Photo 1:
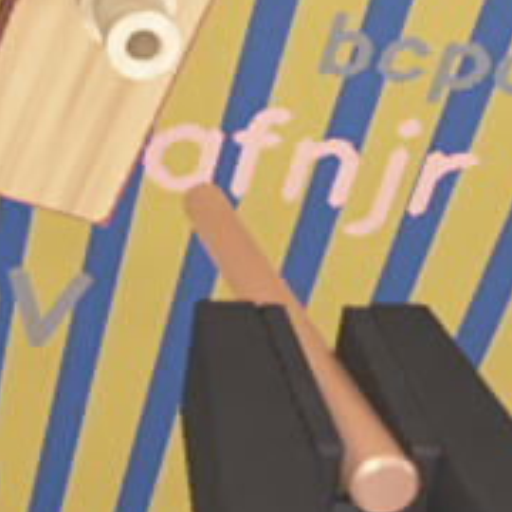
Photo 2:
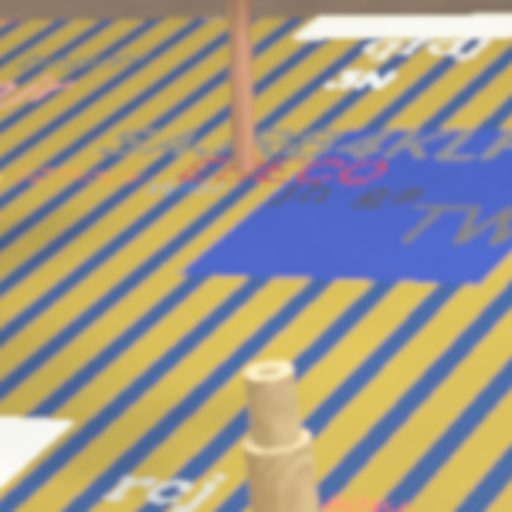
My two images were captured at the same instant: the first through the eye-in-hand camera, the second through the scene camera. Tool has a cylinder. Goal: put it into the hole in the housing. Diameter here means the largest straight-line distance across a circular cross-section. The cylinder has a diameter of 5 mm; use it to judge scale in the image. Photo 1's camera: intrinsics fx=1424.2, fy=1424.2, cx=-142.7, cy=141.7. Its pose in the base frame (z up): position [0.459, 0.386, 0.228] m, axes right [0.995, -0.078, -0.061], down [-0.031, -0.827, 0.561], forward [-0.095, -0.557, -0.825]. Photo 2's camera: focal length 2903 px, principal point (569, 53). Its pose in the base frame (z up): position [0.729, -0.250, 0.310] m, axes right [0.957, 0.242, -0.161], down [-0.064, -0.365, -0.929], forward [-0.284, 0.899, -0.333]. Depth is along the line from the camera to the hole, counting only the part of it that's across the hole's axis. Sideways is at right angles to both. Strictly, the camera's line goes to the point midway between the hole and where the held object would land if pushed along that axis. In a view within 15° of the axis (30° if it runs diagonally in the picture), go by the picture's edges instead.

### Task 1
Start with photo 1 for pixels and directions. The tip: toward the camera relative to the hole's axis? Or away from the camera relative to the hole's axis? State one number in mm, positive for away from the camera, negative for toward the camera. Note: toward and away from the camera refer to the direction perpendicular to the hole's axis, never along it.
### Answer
-0.1

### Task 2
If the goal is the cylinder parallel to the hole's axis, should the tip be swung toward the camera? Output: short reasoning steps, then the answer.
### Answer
If it were straight, the cylinder would be seen about 32° from end-on
It's seen about 22° from end-on
Its tail end leans 32 - 22 = 10° toward the camera, so its tip points away from the camera
Final answer: yes
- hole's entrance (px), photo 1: (143, 47)
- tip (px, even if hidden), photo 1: (202, 201)
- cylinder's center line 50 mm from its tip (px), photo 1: (324, 391)
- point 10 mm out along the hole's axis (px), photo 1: (154, 75)
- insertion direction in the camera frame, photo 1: [0.02, -0.46, 0.89]
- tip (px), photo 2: (244, 172)
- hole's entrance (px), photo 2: (268, 370)
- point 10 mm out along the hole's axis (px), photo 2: (263, 327)
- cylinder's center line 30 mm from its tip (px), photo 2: (239, 33)
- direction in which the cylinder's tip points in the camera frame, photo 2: [0.03, 1.00, 0.06]
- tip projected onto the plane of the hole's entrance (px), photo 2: (268, 369)
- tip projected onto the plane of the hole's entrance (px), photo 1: (143, 46)
